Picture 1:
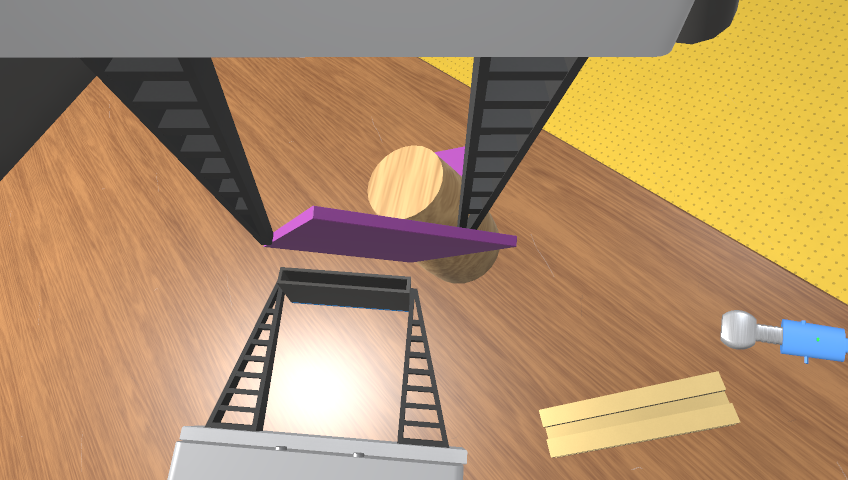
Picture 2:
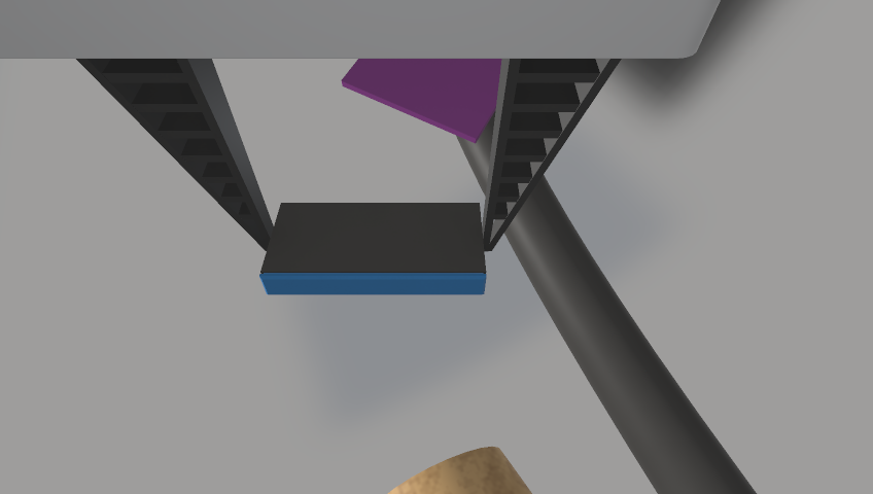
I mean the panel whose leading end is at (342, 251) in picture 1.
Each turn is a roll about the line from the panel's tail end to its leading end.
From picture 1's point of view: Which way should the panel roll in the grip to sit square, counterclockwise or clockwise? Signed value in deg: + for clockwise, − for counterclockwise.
-4
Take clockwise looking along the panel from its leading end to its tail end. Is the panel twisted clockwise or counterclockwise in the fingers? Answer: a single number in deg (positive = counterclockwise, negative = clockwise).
+4
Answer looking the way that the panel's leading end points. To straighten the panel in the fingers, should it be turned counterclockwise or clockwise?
counterclockwise
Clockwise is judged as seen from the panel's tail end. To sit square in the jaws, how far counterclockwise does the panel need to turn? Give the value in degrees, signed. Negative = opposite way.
+4
